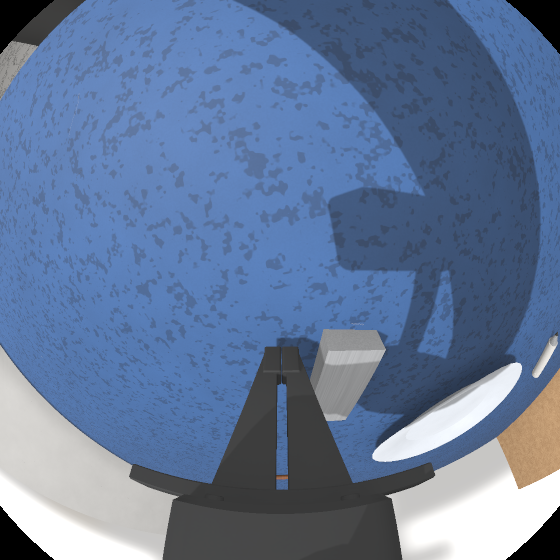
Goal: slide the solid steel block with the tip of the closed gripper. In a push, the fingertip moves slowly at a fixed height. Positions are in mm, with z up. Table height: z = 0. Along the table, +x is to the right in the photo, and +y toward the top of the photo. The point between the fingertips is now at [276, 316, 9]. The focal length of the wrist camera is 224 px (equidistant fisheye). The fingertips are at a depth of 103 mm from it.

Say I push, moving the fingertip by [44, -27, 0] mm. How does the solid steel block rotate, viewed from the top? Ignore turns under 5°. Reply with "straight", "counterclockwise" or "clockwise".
clockwise
